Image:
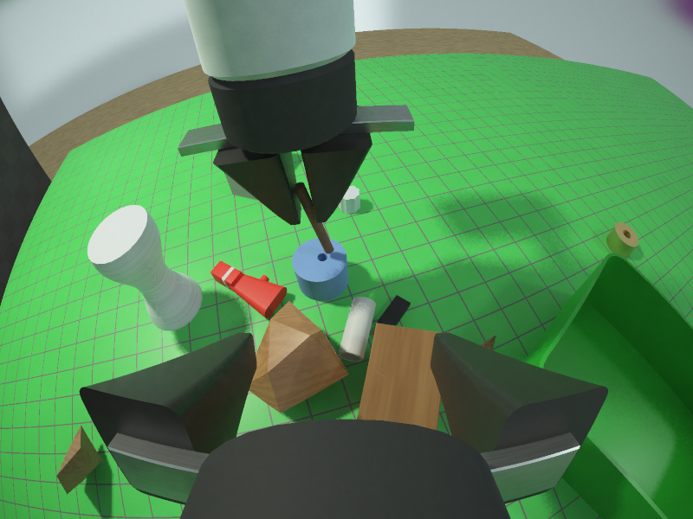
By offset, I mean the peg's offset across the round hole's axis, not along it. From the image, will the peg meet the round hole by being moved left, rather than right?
Yes
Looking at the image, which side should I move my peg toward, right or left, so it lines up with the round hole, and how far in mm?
Left, 5.4 mm
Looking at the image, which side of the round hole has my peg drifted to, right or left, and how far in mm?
Right, 5.4 mm
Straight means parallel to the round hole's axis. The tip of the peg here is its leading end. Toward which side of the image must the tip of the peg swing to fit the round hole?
Left
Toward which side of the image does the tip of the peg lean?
Right
